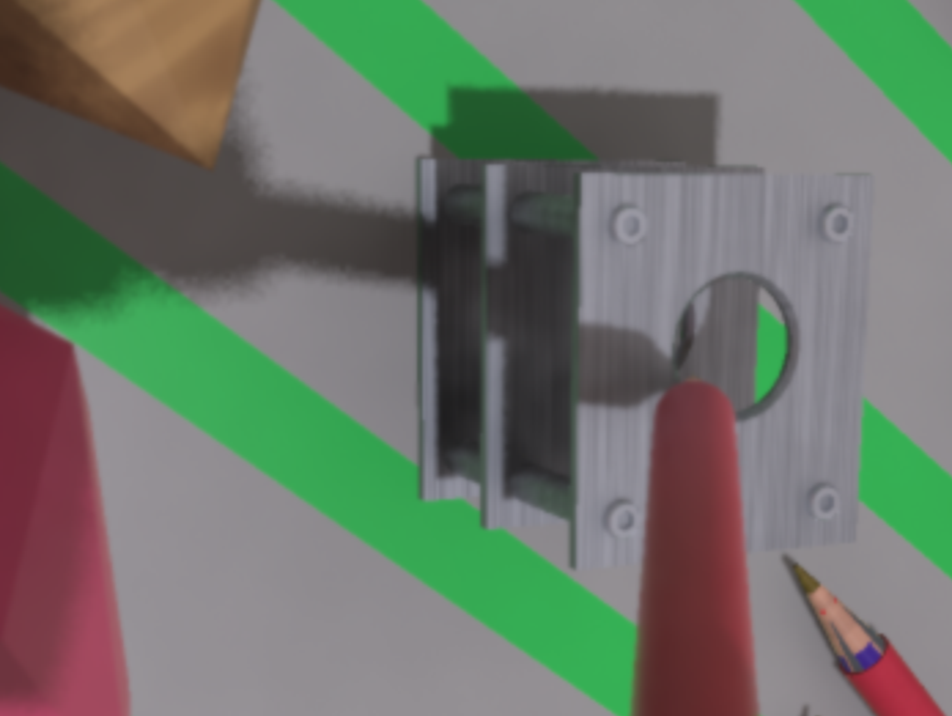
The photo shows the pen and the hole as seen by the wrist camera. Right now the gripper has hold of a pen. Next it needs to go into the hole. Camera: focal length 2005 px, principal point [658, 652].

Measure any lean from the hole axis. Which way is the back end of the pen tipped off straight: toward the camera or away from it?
The back end is tipped toward the camera.
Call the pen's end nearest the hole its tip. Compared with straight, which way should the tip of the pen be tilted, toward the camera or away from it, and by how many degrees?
Toward the camera, 28°
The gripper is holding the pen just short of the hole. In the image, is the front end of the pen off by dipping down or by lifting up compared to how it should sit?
up
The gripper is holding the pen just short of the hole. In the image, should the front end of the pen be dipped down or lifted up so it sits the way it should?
down
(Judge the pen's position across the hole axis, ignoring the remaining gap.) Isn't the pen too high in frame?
No
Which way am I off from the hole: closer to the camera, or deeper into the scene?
Closer to the camera.
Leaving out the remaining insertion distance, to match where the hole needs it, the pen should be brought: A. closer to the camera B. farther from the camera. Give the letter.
B
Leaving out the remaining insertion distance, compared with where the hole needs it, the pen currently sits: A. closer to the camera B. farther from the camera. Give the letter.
A
